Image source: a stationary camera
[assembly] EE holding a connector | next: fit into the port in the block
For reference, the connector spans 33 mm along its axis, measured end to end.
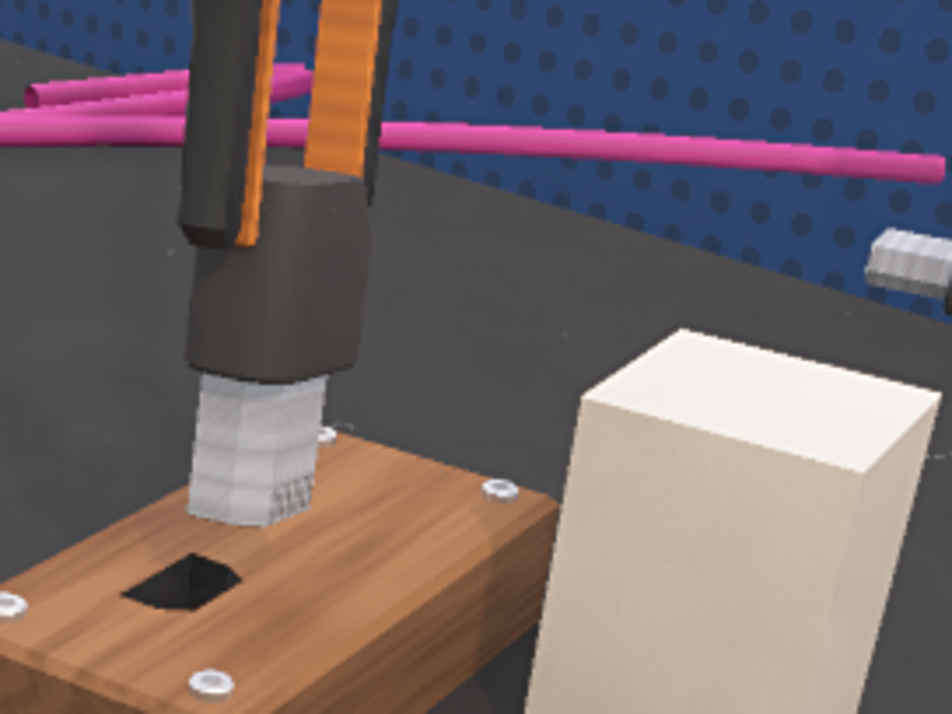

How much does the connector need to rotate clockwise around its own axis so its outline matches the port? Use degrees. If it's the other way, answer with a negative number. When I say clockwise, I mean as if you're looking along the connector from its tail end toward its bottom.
3
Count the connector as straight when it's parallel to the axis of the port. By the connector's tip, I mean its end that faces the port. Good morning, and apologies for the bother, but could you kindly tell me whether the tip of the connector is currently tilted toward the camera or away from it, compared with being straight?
Toward
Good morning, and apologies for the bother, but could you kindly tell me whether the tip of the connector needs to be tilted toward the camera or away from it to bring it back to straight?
Away
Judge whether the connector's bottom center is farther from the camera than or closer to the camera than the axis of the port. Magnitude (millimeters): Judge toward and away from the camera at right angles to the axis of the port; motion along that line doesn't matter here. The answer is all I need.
closer, 3.1 mm
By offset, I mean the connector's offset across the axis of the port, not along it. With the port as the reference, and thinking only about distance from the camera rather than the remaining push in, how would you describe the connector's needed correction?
Further from the camera
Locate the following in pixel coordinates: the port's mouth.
[187, 584]
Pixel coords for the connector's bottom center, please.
[253, 511]
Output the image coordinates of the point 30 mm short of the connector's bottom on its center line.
[290, 209]
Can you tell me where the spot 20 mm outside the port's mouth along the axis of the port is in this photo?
[203, 403]
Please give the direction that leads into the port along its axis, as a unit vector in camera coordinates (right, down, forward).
[-0.07, 0.88, 0.47]
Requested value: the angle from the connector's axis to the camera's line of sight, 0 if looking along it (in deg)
75°
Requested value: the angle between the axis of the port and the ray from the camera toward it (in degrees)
64°
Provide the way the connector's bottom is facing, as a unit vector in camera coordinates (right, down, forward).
[-0.10, 0.94, 0.33]
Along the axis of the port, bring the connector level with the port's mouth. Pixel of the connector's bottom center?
[243, 603]
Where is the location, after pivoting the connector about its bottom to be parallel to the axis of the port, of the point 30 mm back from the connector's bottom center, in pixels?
[284, 218]
